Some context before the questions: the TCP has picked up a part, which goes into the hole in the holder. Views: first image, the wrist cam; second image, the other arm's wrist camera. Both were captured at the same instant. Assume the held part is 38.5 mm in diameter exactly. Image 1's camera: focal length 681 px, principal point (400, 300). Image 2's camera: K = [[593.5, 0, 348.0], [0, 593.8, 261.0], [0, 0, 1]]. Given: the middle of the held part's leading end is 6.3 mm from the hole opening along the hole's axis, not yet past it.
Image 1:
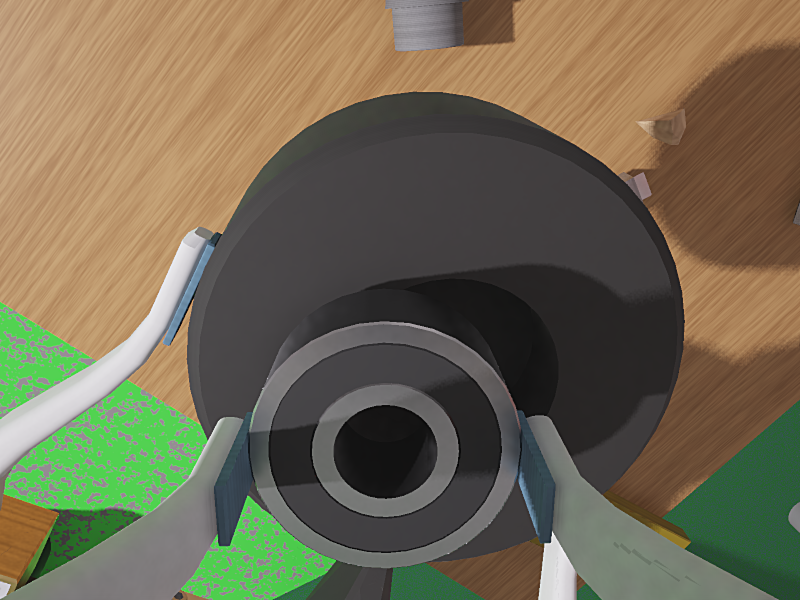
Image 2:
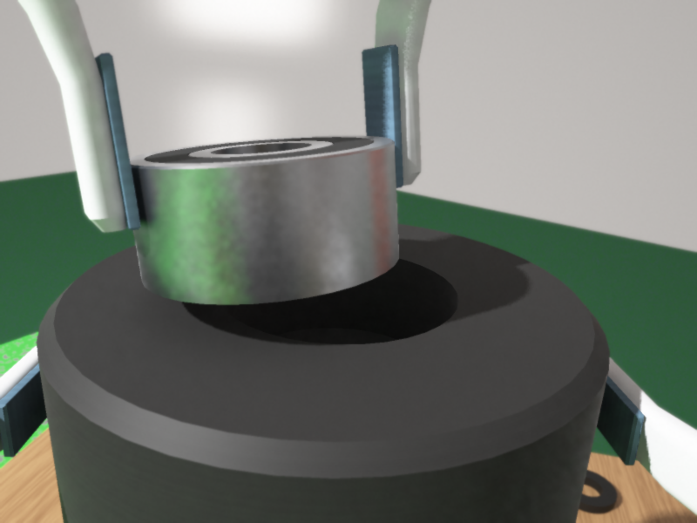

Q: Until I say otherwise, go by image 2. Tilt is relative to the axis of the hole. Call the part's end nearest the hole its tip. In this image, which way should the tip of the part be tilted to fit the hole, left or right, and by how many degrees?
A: Left, 6 degrees
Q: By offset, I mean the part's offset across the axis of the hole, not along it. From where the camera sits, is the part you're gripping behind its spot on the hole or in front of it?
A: In front
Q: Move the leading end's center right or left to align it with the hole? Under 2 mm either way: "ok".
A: Right
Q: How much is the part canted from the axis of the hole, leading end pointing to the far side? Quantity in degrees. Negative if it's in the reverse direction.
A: -4
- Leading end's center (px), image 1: (385, 401)
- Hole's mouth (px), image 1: (448, 383)
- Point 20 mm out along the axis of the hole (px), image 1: (467, 450)
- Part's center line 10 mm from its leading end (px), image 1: (385, 430)
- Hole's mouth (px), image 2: (338, 288)
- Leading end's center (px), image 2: (273, 260)
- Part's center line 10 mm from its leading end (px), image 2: (266, 195)
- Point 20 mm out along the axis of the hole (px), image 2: (343, 167)
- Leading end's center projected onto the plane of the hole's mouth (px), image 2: (273, 298)
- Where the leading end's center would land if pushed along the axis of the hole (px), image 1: (383, 383)
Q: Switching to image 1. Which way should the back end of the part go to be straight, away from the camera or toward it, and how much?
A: Away from the camera, 7 degrees.
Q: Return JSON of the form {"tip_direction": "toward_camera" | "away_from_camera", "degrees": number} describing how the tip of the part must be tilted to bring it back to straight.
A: {"tip_direction": "toward_camera", "degrees": 7}
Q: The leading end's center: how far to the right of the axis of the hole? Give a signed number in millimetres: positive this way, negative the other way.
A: -11.0
